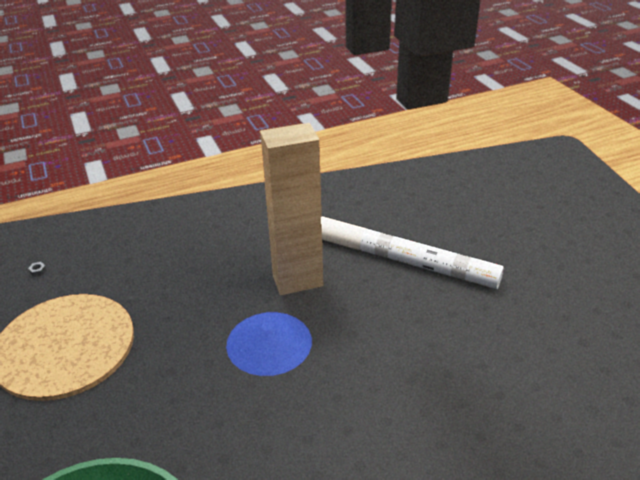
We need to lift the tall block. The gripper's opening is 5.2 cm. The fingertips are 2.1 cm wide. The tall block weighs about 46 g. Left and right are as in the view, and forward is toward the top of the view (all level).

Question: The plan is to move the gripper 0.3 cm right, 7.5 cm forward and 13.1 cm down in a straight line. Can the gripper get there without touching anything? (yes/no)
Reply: yes
